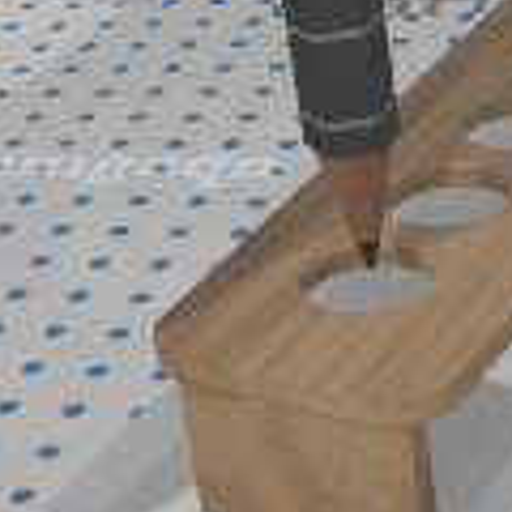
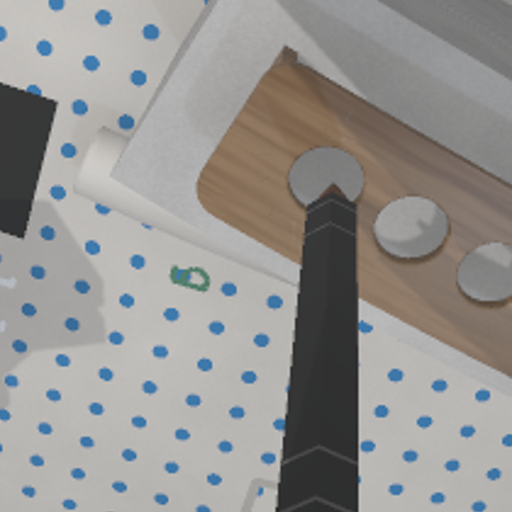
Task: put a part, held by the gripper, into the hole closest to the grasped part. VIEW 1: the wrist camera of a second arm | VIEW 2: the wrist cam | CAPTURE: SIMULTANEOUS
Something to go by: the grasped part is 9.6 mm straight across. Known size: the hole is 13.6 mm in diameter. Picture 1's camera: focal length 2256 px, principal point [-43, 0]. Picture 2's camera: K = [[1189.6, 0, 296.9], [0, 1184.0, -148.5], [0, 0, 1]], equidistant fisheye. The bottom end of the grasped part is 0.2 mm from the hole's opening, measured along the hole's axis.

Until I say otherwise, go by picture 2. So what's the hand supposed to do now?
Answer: It's lined up and straight, so push it straight in.
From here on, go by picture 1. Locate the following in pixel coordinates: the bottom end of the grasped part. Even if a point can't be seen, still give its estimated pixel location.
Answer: [371, 267]
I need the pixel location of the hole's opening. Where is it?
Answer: [368, 275]
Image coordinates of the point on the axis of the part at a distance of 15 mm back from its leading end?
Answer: [352, 136]
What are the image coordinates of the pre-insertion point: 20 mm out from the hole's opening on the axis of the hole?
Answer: [342, 98]
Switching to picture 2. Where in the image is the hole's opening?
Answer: [326, 182]
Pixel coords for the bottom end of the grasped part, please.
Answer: [333, 185]
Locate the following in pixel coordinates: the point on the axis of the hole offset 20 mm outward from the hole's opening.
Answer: [323, 227]
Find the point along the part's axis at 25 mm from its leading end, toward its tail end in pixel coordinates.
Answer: [331, 242]
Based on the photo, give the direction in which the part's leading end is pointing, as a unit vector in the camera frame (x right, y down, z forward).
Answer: [0.04, -0.10, 0.99]
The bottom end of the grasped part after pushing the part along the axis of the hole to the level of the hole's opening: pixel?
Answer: [333, 185]
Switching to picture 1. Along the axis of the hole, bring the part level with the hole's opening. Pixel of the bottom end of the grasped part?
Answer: [371, 268]
